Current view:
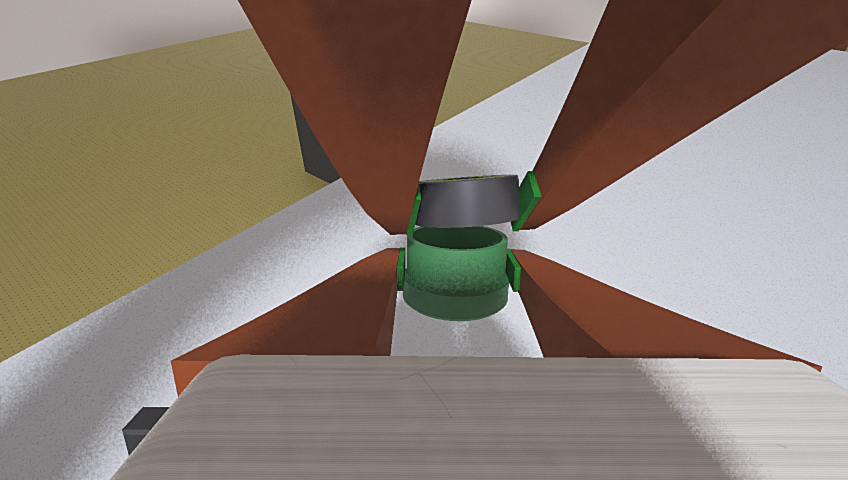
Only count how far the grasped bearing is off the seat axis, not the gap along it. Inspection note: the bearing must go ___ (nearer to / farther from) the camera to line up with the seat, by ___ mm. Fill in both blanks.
Farther from, 19.4 mm

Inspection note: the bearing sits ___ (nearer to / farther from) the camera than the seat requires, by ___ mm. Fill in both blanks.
Nearer to, 19.4 mm

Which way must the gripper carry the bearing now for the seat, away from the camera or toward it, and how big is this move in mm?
Away from the camera, 19.4 mm.

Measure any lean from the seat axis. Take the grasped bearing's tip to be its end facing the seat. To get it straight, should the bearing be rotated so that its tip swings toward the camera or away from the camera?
Away from the camera

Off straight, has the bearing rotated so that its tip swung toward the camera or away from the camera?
Toward the camera

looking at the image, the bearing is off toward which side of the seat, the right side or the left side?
the right side

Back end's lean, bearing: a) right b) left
b

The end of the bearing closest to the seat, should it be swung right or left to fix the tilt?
It should be swung left.

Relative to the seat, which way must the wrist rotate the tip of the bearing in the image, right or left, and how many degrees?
Left, 5.6 degrees
